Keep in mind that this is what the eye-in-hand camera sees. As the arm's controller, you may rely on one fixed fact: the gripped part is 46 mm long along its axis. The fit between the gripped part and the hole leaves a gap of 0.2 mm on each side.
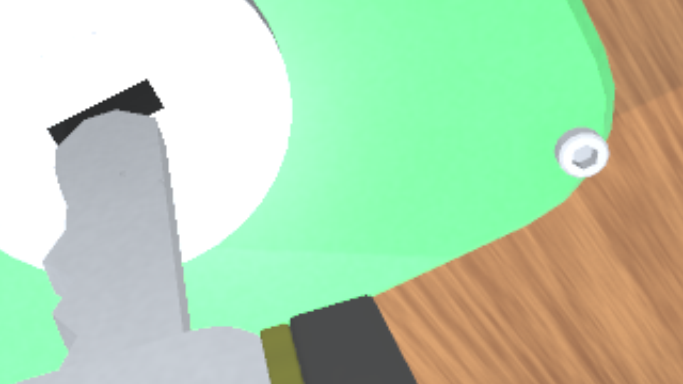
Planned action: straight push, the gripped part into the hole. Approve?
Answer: No. Turn the gripped part 10° counterclockwise, as seen from its rear end. Then push it straight in.

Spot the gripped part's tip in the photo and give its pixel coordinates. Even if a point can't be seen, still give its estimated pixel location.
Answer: [105, 128]

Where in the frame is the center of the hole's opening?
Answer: [105, 118]

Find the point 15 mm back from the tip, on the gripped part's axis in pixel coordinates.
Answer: [110, 244]

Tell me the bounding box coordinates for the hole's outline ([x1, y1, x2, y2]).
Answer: [46, 77, 165, 157]

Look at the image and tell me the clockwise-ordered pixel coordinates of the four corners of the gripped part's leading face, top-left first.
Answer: [84, 119], [116, 109], [126, 137], [95, 147]

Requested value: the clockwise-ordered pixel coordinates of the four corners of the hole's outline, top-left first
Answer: [46, 128], [147, 77], [165, 107], [64, 157]

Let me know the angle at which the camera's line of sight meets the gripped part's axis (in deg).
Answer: 29

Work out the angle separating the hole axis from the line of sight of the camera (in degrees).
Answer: 29

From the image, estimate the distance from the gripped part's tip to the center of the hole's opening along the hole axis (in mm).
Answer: 2

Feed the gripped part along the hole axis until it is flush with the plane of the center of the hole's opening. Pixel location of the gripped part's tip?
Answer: [105, 117]

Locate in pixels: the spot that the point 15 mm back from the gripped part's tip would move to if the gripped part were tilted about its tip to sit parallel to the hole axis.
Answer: [110, 244]

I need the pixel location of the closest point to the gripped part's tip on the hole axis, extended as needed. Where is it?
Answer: [106, 128]
